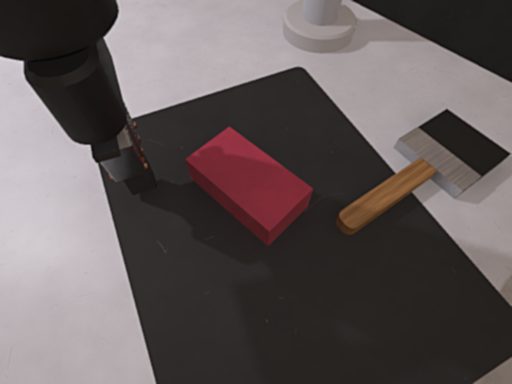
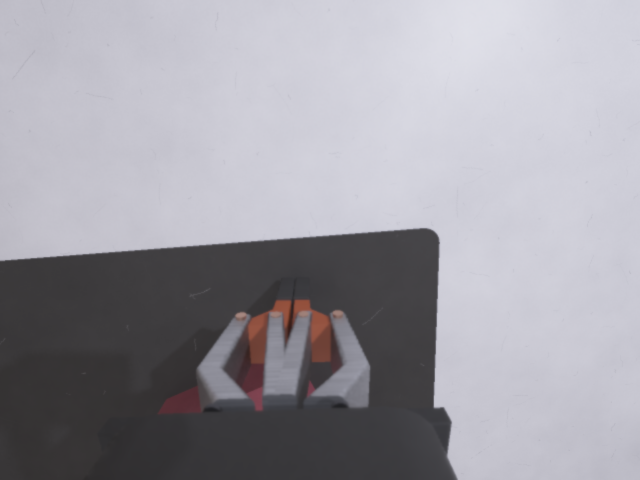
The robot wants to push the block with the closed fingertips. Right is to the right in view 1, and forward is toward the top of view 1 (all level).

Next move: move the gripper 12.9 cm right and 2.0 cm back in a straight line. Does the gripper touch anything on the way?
Yes
